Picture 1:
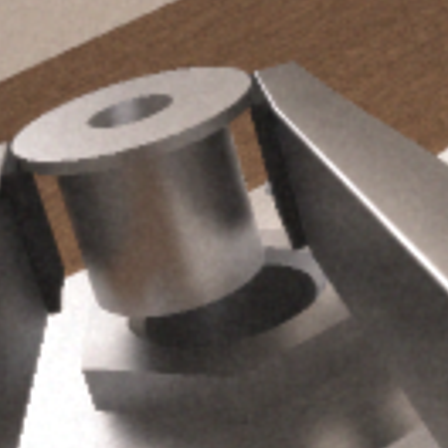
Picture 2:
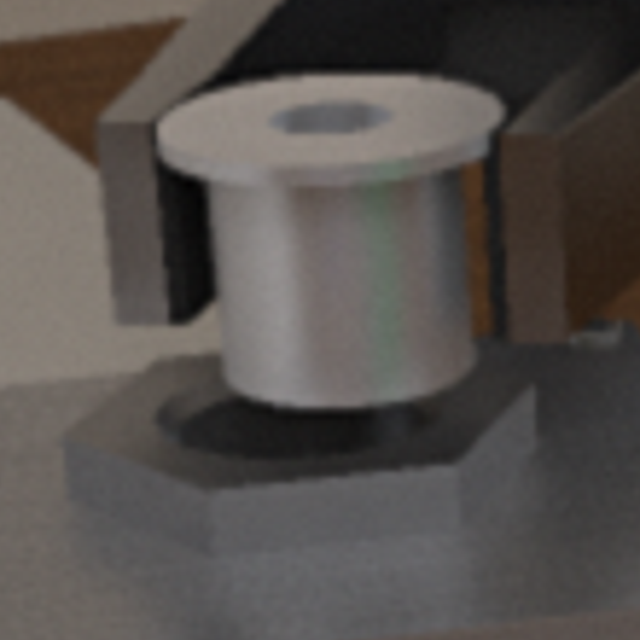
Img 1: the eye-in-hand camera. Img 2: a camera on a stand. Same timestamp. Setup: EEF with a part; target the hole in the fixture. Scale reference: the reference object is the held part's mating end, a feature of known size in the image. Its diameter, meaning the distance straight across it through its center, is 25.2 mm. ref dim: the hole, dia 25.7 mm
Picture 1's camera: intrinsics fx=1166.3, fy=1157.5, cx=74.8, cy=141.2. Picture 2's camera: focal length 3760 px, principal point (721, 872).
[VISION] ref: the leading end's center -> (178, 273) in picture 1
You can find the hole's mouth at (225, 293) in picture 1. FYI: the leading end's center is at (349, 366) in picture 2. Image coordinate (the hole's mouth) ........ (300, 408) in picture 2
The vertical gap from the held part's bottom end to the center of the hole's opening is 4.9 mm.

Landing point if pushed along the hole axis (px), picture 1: (187, 303)
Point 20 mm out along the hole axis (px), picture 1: (189, 168)

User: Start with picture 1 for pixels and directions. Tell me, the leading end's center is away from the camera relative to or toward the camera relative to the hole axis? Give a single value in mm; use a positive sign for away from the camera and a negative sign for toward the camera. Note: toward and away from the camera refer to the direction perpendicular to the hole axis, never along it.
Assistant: 0
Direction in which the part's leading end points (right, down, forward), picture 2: [0.03, 0.90, 0.44]
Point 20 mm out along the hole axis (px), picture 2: (285, 217)
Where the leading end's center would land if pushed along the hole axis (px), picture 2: (352, 412)
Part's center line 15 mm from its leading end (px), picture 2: (338, 221)
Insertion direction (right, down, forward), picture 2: [0.03, 0.90, 0.44]

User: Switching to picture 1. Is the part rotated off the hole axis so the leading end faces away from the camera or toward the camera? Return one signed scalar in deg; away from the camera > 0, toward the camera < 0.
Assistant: 0
